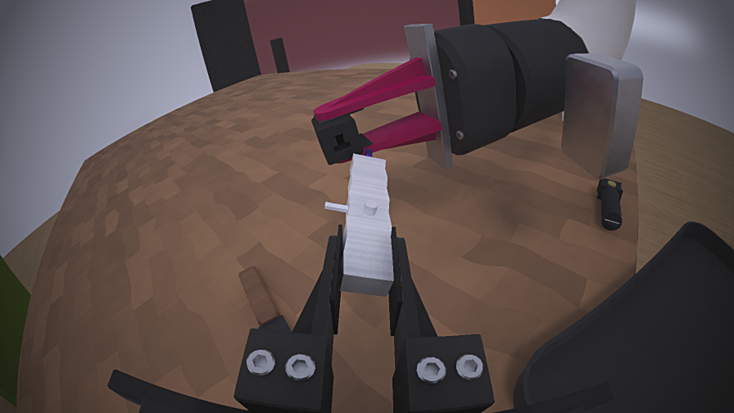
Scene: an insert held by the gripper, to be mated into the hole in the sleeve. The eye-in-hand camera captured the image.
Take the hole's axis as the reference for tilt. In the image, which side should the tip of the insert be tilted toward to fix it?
Left

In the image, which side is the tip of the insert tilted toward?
Right

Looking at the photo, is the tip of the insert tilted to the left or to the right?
To the right.

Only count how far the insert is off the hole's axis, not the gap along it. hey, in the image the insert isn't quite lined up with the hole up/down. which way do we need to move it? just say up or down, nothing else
up

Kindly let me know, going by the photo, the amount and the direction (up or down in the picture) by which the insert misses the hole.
Down, 7 mm

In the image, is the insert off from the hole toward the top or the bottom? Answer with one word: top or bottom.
bottom

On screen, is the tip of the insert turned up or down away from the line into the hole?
up

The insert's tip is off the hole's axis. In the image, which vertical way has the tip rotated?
Up

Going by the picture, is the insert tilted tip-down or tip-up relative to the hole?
tip-up

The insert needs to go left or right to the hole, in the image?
Left

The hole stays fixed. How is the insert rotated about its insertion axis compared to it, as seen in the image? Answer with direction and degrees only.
clockwise 26 degrees

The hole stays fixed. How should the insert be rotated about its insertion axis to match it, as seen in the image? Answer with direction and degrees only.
counterclockwise 26 degrees
